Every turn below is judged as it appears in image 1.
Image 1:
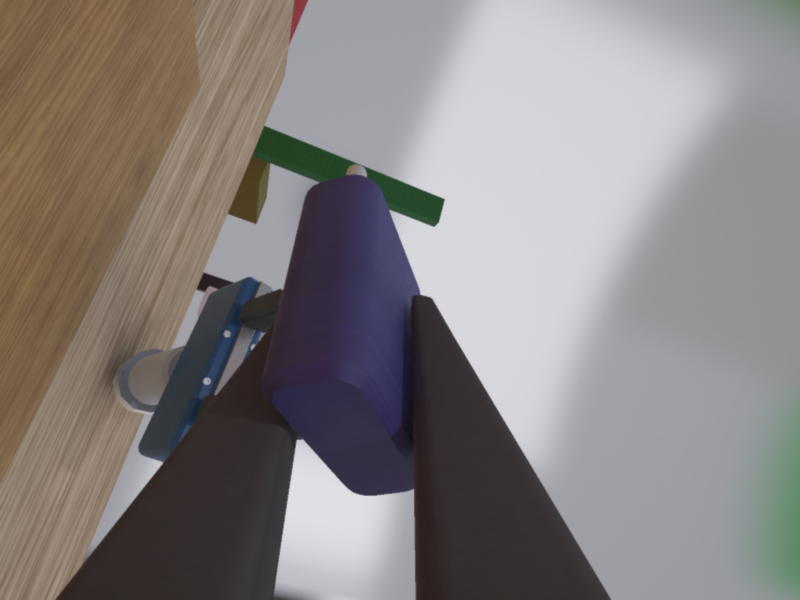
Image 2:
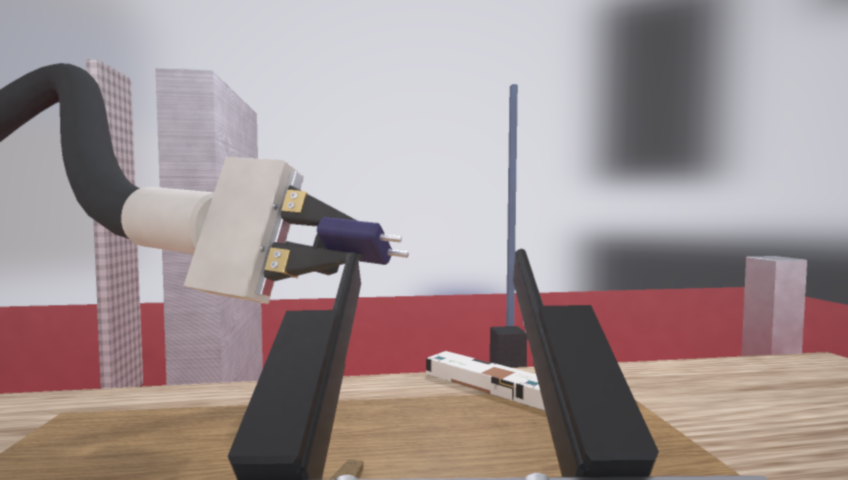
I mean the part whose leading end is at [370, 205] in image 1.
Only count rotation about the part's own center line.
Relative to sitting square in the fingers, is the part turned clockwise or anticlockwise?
Anticlockwise
